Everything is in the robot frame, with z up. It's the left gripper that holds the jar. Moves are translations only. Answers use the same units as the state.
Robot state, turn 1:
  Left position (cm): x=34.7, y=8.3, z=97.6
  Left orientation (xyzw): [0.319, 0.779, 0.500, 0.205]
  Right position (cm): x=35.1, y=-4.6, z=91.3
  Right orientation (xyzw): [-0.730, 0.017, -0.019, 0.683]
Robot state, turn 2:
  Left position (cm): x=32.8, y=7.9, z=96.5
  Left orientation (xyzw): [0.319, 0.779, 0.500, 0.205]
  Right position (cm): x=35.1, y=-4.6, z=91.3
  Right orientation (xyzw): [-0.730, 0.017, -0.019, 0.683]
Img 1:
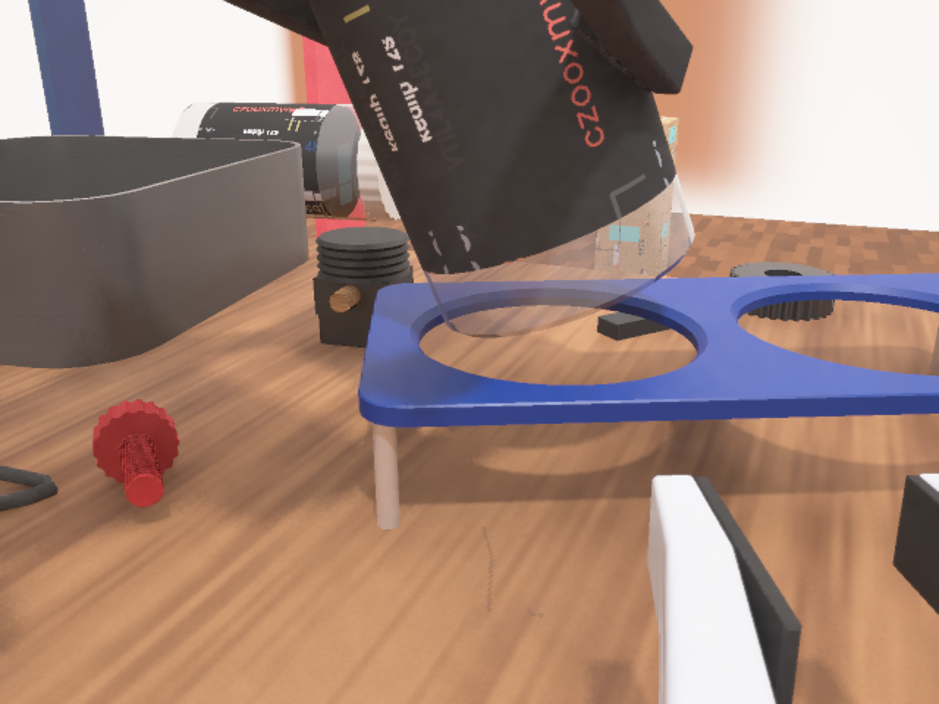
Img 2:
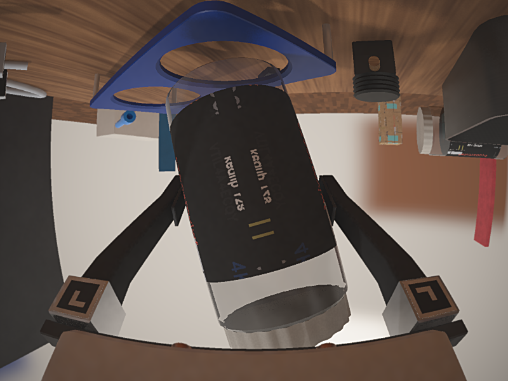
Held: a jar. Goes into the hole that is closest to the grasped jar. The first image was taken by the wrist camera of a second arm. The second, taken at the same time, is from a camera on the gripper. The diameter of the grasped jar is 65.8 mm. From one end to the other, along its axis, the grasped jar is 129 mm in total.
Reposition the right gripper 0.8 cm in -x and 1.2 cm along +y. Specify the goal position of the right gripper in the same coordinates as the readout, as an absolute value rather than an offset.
x=34.3, y=-3.4, z=91.3

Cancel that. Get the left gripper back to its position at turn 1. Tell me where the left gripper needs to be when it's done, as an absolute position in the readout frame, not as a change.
x=34.7, y=8.3, z=97.6
